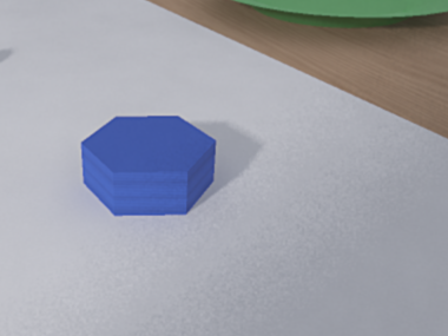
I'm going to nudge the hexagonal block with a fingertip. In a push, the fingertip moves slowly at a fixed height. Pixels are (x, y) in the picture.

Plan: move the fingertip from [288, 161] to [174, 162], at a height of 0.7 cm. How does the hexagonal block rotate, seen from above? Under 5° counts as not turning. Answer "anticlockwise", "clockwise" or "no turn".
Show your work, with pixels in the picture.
In the picture, it goes mostly left.
The center of mass is at [148, 162].
The push's line passes through the center of mass.
Pushing left, through the center of mass, slides it with almost no turn.
Answer: no turn
